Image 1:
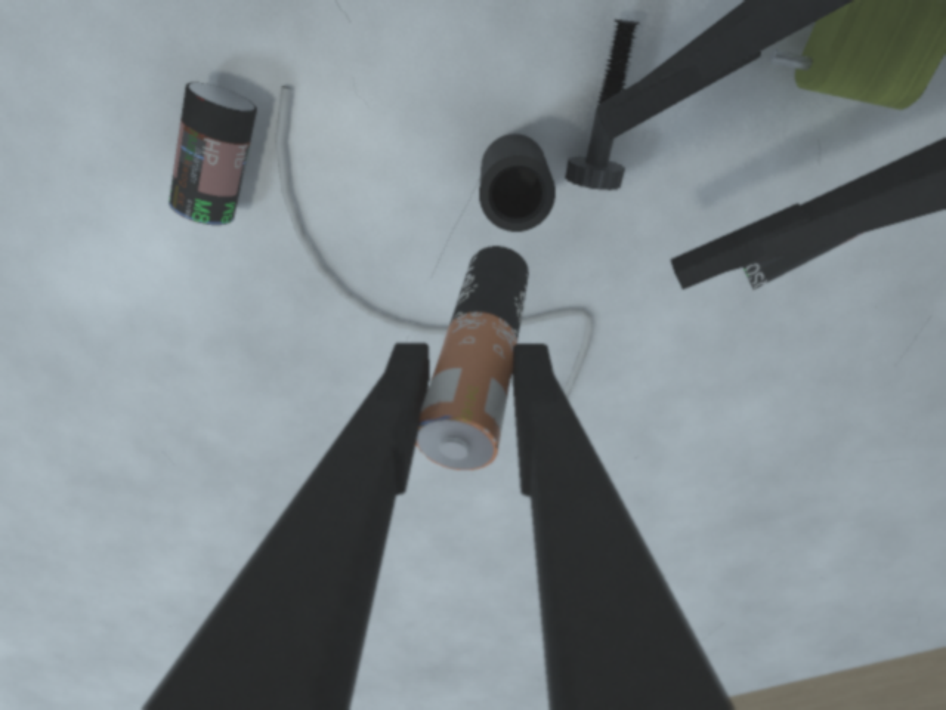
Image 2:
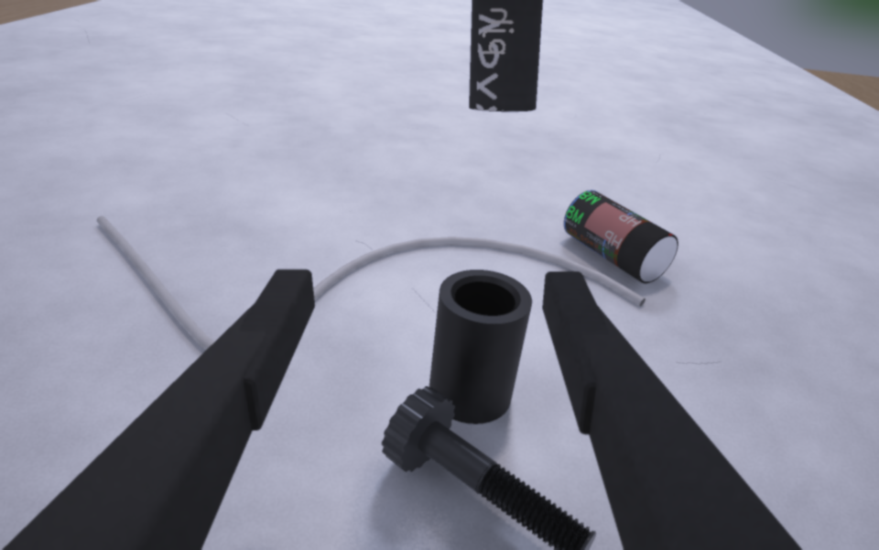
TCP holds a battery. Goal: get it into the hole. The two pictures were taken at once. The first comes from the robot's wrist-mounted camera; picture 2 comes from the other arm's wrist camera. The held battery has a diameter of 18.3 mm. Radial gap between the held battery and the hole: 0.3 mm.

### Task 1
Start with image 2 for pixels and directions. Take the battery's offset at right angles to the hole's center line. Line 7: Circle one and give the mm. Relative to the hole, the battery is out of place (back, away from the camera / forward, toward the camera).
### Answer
Back, away from the camera, 10 mm
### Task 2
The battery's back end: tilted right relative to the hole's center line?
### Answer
No
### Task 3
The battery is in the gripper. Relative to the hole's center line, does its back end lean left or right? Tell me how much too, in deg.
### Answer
Left, 6°
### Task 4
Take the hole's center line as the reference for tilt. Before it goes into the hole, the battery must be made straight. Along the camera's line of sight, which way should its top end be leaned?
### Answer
Toward the camera
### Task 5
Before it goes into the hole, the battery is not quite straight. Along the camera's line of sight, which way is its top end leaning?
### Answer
Away from the camera
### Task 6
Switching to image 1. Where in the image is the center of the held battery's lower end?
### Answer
(498, 271)
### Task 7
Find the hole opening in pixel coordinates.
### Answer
(517, 195)
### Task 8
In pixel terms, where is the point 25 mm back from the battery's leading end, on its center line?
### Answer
(485, 325)
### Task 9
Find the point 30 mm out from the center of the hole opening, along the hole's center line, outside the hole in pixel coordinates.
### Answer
(520, 221)
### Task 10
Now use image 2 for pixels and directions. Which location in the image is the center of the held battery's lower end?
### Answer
(502, 109)
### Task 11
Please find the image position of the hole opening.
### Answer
(485, 294)
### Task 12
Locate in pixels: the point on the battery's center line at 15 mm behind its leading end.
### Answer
(505, 50)
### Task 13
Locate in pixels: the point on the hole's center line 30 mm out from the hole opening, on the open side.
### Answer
(499, 207)
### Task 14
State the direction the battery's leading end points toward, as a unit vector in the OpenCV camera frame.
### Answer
[-0.01, 0.94, 0.34]
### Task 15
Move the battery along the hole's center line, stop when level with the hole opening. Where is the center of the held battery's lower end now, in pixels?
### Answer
(477, 276)
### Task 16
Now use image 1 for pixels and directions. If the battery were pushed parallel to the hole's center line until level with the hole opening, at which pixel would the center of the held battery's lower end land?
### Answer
(497, 214)
